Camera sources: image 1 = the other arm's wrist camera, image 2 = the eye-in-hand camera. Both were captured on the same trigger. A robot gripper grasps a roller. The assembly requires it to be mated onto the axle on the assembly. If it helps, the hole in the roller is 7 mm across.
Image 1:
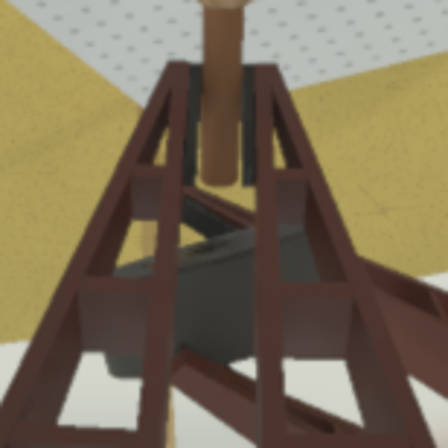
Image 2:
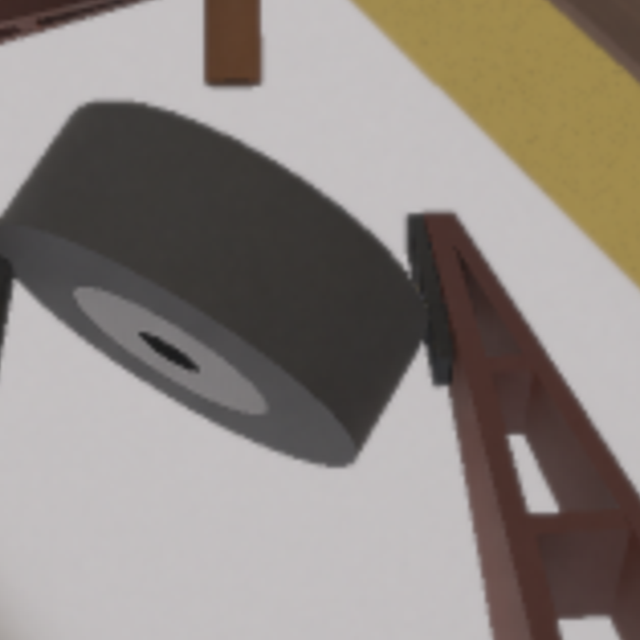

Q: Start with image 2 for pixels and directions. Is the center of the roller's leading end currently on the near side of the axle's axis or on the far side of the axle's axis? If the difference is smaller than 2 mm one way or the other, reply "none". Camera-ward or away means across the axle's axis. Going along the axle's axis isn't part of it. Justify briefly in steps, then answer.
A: Image 2: leading end at x=248, y=226, axle at x=233, y=83
Image 1: leading end at x=209, y=248, axle at x=219, y=177
Let g be the gap along the axis, d the offset away from image 2's camera, and s the offset to the right in image 2
s ≈ 1.3 mm
In image 2 it looks 14.3 mm out along the axis: 0.98 g + 0.18 d = 14.3
In image 1 it looks -1.3 mm across the axis (right is positive): -0.99 d - 0.12 s = -1.3
Solving: g = 14.4 mm, d = 1.2 mm
Final answer: none

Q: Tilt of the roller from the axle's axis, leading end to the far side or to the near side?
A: Far side

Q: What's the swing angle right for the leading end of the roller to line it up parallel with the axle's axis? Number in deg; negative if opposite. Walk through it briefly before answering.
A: Leading end at x=248, y=226
10 mm back along its center line: x=197, y=307
If it were straight, that would be at x=250, y=325
The difference has a component of 52.1 px left
At about 10.01 px/mm, that's 52.1 / 10.01 = 5.2 mm
Its rear end leans asin(5.2 / 10) = 31° that way, so its leading end points right
Final answer: -31
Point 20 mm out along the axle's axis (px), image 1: x=216, y=280
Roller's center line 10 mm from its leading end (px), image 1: x=225, y=306
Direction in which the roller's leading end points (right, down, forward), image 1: [-0.26, -0.95, 0.15]
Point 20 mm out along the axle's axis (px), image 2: x=236, y=281
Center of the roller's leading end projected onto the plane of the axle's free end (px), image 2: x=246, y=85
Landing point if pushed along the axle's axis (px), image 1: x=210, y=173

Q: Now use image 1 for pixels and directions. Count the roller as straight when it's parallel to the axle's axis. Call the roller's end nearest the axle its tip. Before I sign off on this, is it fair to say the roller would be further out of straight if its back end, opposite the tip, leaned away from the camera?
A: No

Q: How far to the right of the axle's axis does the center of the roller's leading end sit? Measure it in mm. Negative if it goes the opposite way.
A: -1.3

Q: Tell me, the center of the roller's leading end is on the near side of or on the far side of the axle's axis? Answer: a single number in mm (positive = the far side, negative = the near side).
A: 1.2

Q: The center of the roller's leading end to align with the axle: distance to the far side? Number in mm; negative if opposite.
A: -1.2
